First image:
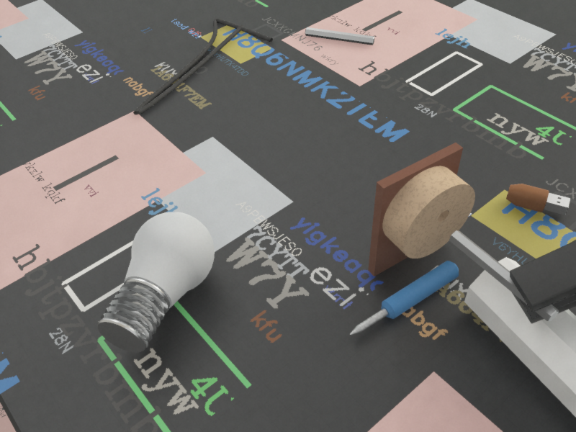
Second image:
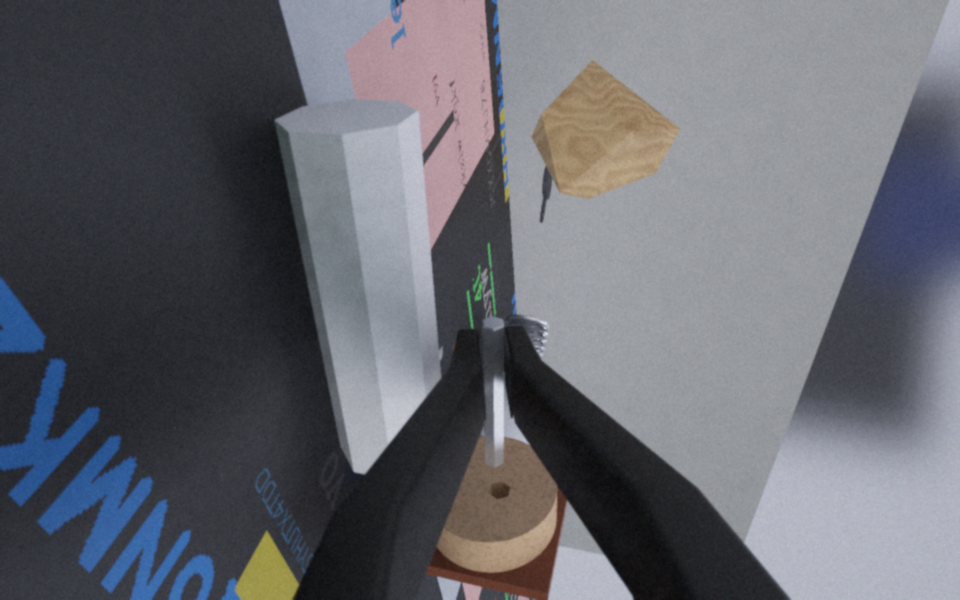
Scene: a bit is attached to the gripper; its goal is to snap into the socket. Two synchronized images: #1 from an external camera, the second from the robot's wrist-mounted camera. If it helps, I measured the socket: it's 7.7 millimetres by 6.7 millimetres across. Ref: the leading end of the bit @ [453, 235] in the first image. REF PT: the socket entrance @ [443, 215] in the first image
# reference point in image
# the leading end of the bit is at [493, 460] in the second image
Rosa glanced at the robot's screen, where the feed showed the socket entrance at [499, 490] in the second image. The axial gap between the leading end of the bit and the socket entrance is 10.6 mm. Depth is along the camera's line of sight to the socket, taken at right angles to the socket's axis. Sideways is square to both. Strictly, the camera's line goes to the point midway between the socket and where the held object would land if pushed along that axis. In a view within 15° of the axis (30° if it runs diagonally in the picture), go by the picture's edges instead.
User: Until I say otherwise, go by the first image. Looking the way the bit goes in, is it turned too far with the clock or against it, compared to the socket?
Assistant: Against it

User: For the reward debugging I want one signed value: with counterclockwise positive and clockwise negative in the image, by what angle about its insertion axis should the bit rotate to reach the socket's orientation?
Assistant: -18°

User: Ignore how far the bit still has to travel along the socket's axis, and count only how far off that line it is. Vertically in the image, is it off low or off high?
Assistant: Low

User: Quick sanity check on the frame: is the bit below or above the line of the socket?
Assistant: Below

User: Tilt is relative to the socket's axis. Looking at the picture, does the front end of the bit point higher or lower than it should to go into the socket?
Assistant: lower

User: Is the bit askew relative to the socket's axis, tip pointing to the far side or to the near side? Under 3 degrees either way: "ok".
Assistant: ok
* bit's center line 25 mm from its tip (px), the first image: [494, 268]
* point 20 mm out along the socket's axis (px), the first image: [473, 242]
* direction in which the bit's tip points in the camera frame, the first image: [-0.55, -0.57, 0.62]
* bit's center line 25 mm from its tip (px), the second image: [493, 405]
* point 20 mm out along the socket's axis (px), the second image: [497, 448]
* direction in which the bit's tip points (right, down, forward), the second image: [0.02, 0.82, 0.57]
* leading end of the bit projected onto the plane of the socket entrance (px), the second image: [495, 482]
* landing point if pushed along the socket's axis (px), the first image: [438, 221]

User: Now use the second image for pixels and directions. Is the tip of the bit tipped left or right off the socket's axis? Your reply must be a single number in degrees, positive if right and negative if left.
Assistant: -2

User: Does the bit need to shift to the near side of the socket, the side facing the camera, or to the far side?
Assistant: near

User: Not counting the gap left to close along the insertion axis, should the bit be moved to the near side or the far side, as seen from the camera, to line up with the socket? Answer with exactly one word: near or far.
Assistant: near
